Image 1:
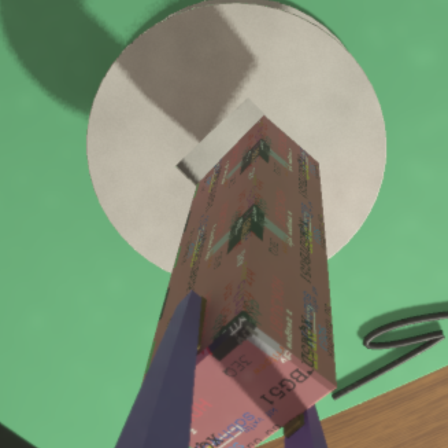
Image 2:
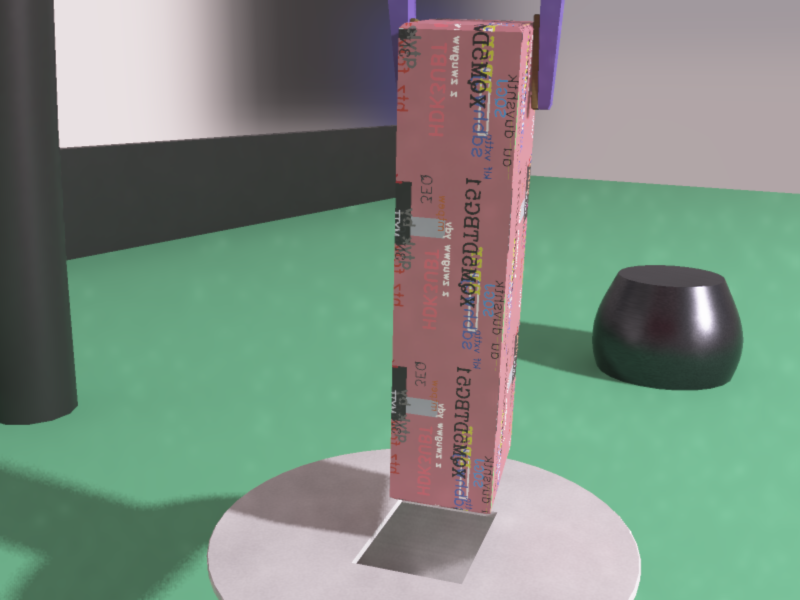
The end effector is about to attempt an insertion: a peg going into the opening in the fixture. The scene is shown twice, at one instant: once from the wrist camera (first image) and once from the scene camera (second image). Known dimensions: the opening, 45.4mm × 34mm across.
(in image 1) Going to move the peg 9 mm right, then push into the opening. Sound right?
Not yet. That move goes the wrong way. Tilt the peg's rear end 6 degrees toward the camera, pivoting on its leading end. Turn it 4 degrees clockwise, as seen from its rear end. Move the peg 9 mm left. Then guide it straight in.
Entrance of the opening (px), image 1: [237, 158]
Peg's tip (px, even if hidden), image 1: [257, 172]
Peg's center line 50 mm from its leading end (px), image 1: [250, 230]
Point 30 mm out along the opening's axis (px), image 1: [234, 181]
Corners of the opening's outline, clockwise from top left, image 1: [174, 166], [248, 97], [301, 152], [228, 217]
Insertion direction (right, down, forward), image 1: [0.02, -0.53, 0.85]
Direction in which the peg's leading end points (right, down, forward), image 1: [0.05, -0.61, 0.79]
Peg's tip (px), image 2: [453, 472]
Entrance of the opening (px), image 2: [428, 536]
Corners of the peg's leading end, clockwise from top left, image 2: [424, 437], [506, 449], [486, 514], [394, 499]
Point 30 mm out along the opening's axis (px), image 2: [430, 448]
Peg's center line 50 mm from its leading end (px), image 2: [460, 325]
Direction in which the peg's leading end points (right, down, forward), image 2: [-0.02, 0.94, 0.34]
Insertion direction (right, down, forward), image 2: [-0.01, 0.97, 0.24]
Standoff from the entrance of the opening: 20 mm
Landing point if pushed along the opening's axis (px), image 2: [452, 529]
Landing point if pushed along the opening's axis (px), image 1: [257, 158]

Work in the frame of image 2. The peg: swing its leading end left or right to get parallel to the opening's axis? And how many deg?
Right, 1 degree
